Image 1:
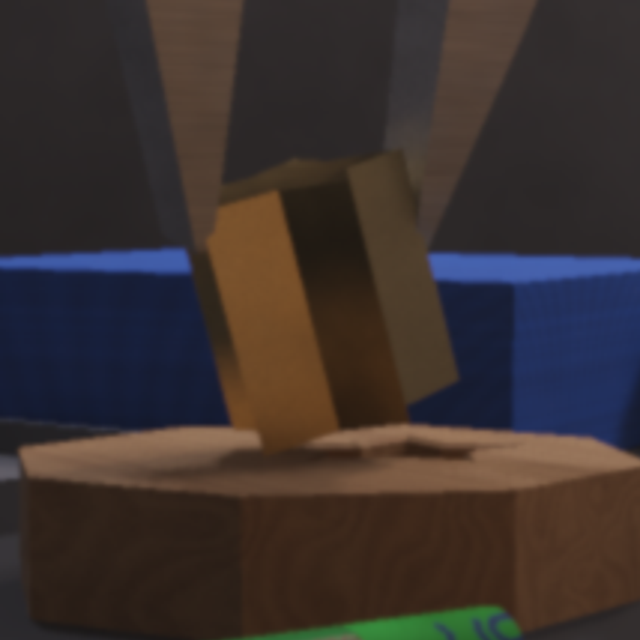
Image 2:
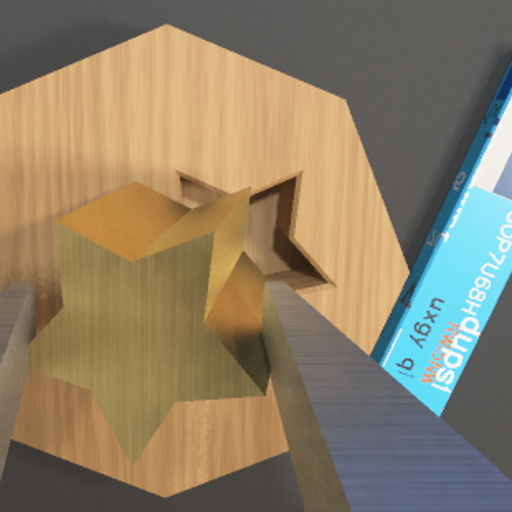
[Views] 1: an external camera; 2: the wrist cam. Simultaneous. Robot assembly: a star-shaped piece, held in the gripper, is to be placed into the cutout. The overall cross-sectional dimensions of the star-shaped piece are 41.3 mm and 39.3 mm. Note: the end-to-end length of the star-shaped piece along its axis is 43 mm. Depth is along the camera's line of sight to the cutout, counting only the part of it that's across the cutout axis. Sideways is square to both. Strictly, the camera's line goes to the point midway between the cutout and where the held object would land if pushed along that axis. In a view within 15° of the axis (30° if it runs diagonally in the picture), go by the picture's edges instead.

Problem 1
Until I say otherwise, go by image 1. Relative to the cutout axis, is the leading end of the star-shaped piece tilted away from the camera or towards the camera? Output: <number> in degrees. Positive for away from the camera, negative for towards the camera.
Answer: 8

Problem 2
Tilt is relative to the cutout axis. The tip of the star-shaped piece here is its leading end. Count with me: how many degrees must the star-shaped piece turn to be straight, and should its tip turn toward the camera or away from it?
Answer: 8 degrees, toward the camera.

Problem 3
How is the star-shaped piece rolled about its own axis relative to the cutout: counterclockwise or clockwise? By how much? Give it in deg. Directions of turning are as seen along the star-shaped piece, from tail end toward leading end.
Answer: 0°

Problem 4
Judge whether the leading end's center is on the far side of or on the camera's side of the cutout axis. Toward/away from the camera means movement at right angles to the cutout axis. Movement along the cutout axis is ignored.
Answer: Camera's side

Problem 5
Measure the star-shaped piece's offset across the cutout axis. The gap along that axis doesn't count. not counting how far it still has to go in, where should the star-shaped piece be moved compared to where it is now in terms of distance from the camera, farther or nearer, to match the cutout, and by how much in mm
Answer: farther, 5.7 mm

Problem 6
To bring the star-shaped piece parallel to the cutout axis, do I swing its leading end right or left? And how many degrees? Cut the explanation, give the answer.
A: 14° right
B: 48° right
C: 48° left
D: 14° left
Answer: D
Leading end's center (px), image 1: (344, 414)
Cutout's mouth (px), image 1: (398, 448)
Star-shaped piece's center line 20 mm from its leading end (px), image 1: (316, 306)
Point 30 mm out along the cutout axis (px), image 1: (398, 281)
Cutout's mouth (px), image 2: (237, 255)
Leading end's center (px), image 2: (191, 262)
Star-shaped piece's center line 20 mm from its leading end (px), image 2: (168, 290)
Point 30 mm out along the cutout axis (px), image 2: (260, 299)
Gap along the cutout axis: 6.7 mm
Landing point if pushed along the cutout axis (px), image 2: (189, 254)
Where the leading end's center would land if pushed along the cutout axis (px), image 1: (344, 451)
